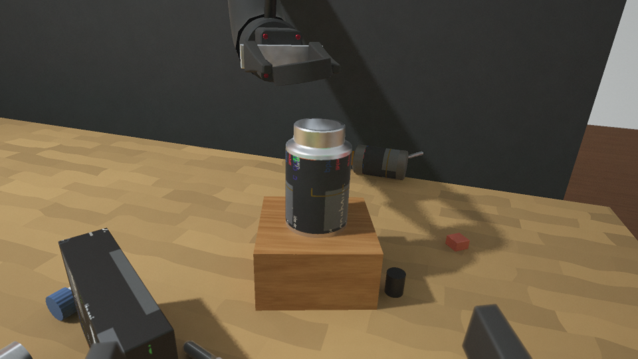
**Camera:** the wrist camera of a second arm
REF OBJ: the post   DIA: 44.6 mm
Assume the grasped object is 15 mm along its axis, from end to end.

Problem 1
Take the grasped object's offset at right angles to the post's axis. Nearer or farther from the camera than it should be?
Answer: farther
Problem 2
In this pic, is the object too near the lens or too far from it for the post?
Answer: Too far
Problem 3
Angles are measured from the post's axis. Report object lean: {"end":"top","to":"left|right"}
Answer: {"end":"top","to":"left"}
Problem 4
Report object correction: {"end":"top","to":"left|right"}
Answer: {"end":"top","to":"right"}
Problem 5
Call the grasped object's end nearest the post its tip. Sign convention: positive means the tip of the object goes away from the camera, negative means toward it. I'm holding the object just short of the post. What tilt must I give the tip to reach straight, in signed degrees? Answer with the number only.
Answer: 5
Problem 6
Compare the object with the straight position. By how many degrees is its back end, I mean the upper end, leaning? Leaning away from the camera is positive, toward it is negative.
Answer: +5°
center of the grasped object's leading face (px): [303, 80]
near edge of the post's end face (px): [320, 131]
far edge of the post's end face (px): [319, 117]
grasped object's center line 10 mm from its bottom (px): [301, 68]
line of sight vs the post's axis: 75°
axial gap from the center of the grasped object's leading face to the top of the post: 33.9 mm
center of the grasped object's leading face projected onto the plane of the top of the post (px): [303, 119]
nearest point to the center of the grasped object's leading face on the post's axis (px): [321, 83]
